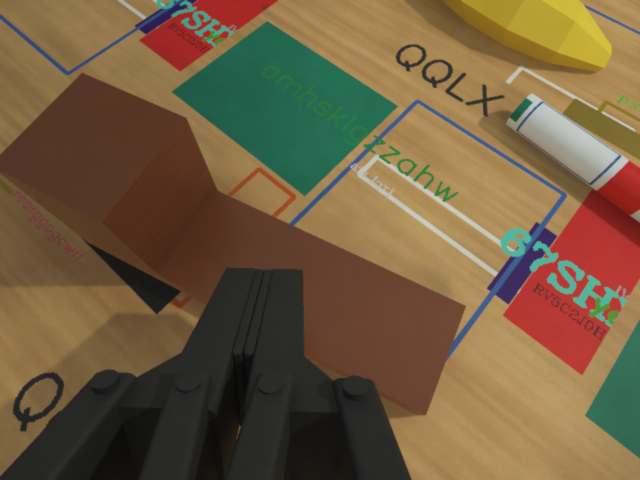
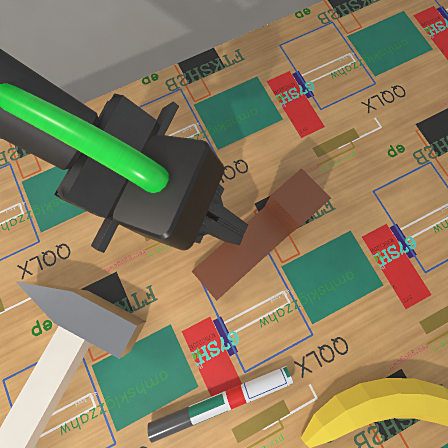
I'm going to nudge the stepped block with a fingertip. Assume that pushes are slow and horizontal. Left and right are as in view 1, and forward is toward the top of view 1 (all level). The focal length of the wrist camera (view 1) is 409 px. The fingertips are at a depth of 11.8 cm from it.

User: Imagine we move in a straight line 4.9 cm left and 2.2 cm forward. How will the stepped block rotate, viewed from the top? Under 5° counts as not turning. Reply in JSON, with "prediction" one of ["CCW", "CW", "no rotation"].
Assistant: {"prediction": "CW"}

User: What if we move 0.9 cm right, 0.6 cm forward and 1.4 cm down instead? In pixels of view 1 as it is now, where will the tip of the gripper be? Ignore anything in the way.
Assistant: (298, 295)

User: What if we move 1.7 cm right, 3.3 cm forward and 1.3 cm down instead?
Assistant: (324, 220)

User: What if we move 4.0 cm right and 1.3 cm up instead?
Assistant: (412, 289)

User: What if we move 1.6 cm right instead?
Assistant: (322, 302)

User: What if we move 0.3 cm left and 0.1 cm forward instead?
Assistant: (255, 300)
